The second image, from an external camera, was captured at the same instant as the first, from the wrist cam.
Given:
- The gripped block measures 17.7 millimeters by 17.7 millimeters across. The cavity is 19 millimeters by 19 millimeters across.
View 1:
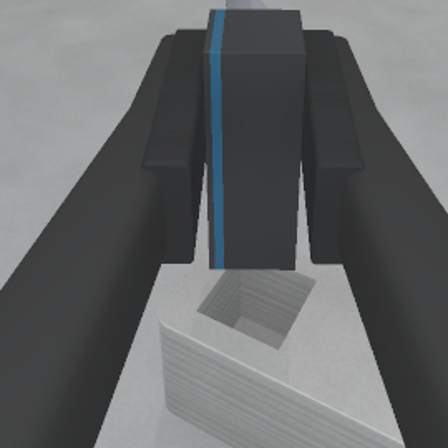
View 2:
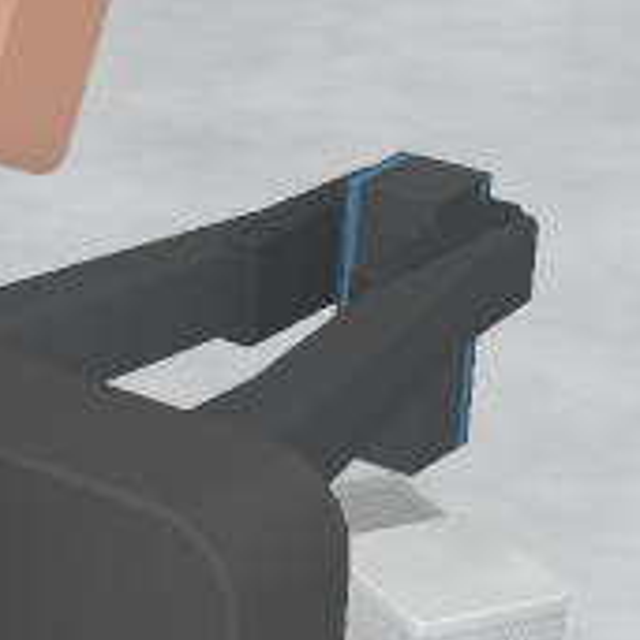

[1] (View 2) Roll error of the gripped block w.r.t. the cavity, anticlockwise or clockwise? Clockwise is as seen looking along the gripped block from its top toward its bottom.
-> Anticlockwise
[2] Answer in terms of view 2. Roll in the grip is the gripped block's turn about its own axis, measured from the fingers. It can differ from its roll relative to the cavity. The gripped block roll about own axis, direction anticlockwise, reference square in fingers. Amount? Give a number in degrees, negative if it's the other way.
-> 0
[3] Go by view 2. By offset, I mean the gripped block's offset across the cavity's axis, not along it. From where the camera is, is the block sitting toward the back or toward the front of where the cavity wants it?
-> back
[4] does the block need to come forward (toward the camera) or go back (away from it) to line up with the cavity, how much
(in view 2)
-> forward, 8.0 mm
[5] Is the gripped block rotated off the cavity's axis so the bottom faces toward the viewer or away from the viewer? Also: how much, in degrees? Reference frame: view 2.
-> 0 degrees
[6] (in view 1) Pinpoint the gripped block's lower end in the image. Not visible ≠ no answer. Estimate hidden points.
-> (252, 238)
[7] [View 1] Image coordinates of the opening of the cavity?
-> (258, 295)
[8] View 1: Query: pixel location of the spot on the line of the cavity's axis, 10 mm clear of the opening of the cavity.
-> (258, 260)
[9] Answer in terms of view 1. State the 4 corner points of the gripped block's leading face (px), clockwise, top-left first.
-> (214, 209), (291, 210), (295, 271), (209, 270)
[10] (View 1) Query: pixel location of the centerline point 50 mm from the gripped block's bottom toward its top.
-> (254, 36)
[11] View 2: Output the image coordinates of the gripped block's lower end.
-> (396, 447)
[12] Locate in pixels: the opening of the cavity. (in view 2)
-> (372, 502)
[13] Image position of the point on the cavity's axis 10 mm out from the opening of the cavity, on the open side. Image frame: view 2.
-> (376, 452)
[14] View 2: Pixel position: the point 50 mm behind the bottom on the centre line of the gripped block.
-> (417, 183)
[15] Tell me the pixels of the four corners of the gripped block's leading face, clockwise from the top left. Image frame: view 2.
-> (325, 449), (381, 417), (467, 444), (411, 478)
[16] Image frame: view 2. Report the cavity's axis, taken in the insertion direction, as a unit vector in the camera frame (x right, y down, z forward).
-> [0.05, 0.88, 0.48]
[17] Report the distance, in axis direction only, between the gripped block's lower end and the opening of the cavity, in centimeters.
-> 0.75 cm
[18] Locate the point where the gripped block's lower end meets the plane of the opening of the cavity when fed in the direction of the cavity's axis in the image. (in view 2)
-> (393, 484)
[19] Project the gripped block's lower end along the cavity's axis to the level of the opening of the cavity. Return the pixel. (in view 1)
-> (252, 263)
